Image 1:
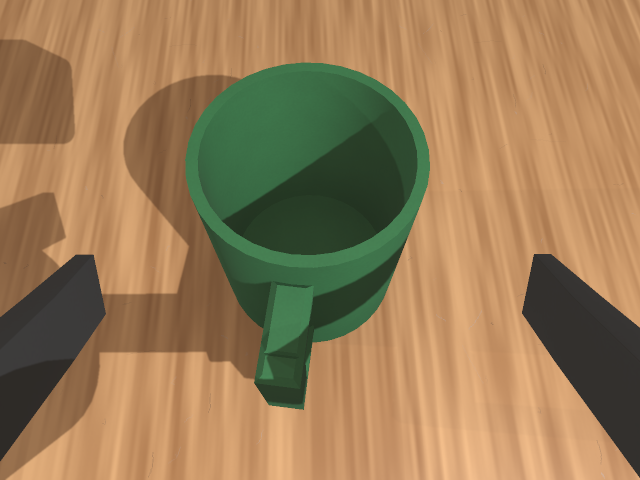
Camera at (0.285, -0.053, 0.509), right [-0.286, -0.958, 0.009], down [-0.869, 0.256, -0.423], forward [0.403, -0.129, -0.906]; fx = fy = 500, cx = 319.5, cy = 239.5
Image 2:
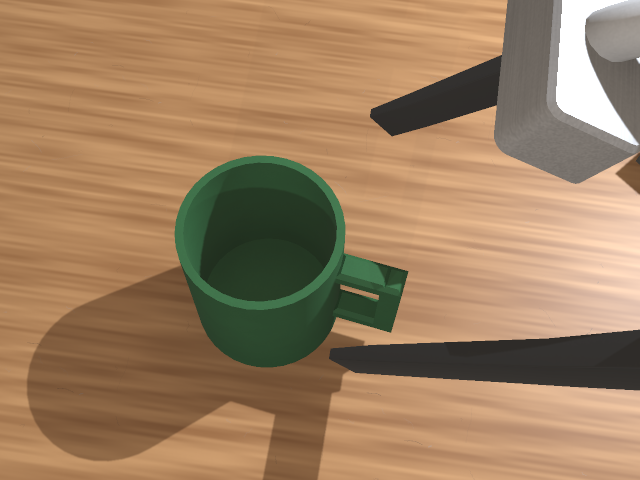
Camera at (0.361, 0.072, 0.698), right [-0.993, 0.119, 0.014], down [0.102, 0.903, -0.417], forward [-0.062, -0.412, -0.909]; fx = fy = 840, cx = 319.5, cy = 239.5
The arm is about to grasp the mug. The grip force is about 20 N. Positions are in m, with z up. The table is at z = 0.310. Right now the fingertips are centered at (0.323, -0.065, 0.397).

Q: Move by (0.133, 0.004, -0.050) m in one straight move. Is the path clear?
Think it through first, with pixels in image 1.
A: Path of the gripper's tip: (314, 284) to (219, 49)
Height above the table: 0.087 m to 0.037 m
After 0.063 m, a finger hits the mug at (418, 178).
Answer: No.
